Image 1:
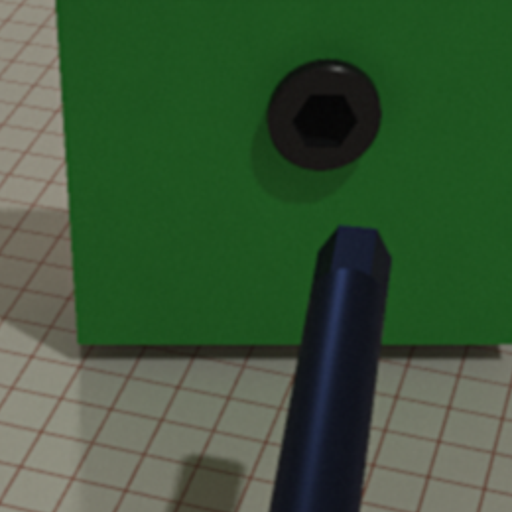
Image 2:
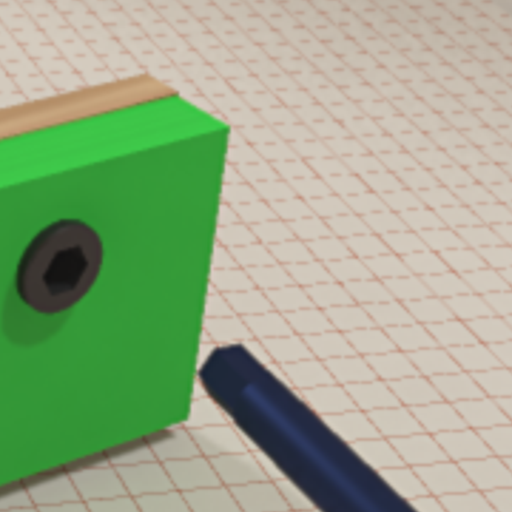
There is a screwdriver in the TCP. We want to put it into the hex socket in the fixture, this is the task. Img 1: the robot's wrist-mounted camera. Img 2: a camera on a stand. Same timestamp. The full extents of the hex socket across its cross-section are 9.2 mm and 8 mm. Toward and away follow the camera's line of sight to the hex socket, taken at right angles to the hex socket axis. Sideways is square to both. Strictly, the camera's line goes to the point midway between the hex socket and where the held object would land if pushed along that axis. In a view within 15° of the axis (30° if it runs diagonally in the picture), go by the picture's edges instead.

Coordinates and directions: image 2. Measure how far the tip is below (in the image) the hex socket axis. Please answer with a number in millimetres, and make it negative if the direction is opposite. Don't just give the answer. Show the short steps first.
Tip at (221, 366), hex socket at (65, 270)
Gap along the axis ≈ 34.1 mm
Pushed straight in, it lands at (72, 258)
Its miss has a component of 13.3 px up in the image
Scale that way ≈ 6.4 px/mm
Offset = 13.3 / 6.4 = 2.1 mm
Answer: -2.1

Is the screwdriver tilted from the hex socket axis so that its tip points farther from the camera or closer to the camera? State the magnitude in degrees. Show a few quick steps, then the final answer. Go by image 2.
Tip at (221, 366)
30 mm back along its center line: (345, 488)
If it were straight, that would be at (376, 477)
The difference has a component of 16.1 px closer to the camera
At about 4.22 px/mm, that's 16.1 / 4.22 = 3.8 mm
Its tail end leans asin(3.8 / 30) = 7° that way, so its tip points farther from the camera
Answer: 7° farther
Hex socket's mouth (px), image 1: (324, 121)
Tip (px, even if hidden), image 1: (355, 252)
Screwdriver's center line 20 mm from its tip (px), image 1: (339, 355)
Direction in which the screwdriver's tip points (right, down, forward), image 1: [0.17, -0.73, 0.66]
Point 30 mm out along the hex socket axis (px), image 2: (195, 364)
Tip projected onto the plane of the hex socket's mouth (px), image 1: (333, 109)
